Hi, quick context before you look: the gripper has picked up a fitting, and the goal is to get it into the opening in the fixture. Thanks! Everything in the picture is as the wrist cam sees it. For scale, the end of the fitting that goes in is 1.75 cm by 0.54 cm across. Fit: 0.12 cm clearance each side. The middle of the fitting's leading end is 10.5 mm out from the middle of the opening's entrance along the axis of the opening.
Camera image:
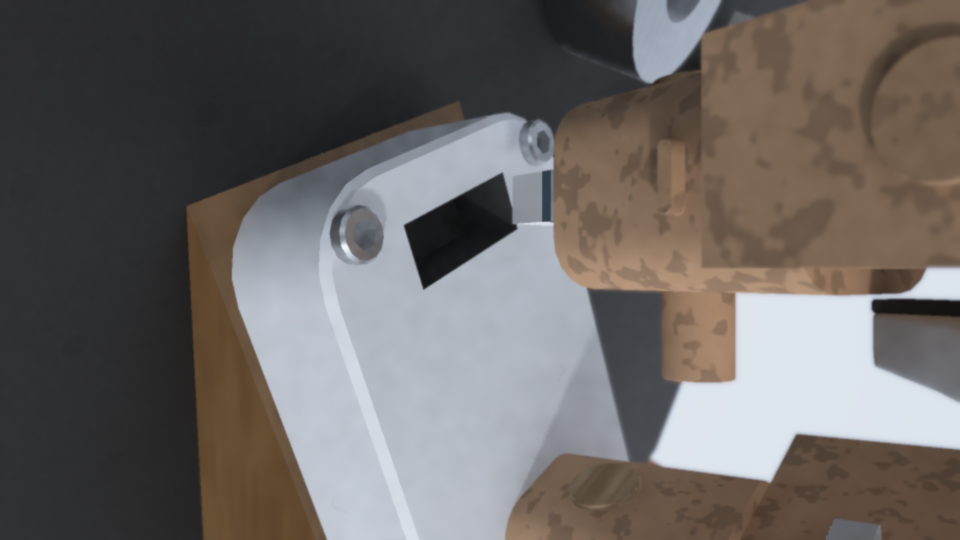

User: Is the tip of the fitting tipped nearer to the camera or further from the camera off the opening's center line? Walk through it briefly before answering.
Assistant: If it were straight, the fitting would be seen about 58° from end-on
It's seen about 40° from end-on
Its back end leans 58 - 40 = 18° nearer to the camera, so its tip points further from the camera
=> further
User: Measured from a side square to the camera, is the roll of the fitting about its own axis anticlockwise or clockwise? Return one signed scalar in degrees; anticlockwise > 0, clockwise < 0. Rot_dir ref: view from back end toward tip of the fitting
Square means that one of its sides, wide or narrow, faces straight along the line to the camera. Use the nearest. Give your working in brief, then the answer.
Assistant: Across its tip, its midline runs from (568, 182) to (568, 225)
Square to the camera, that would run from (566, 182) to (571, 225)
So it's rolled about 7° clockwise
=> -7
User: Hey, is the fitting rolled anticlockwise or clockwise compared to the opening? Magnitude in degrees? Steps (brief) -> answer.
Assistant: Across its tip, its midline runs from (568, 182) to (568, 225)
Matched to the opening, that would run from (562, 183) to (575, 224)
So it's rolled about 23° clockwise
=> clockwise, 23°
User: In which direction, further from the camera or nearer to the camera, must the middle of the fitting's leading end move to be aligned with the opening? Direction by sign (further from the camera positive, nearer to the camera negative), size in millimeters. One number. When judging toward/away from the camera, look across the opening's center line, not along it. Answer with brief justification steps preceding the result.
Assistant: Tip at (568, 204), opening at (465, 227)
Gap along the axis ≈ 10.5 mm
Pushed straight in, it lands at (498, 211)
Its miss has a component of 34.2 px further from the camera
Scale that way ≈ 5.01 px/mm
Offset = 34.2 / 5.01 = 6.8 mm
=> -6.8
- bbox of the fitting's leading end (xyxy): [512, 178, 620, 227]
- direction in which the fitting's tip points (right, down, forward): [-0.55, 0.00, 0.83]
